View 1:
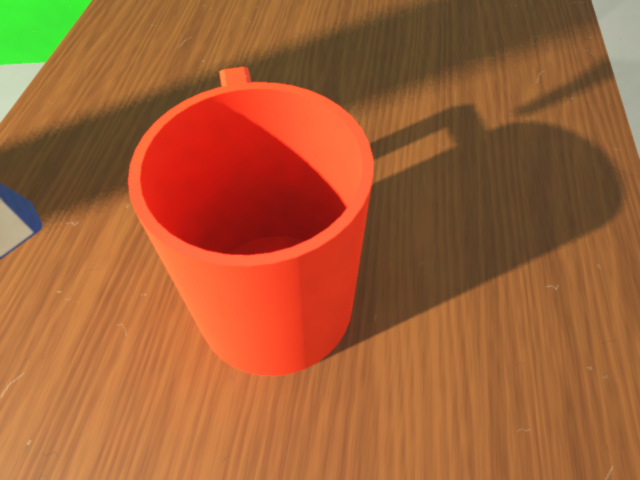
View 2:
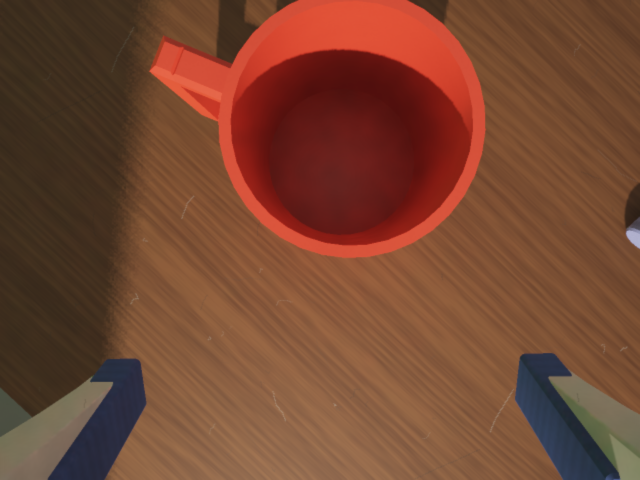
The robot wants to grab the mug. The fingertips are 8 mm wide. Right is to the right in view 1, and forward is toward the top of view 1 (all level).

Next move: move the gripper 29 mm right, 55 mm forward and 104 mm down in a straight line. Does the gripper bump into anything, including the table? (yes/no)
yes
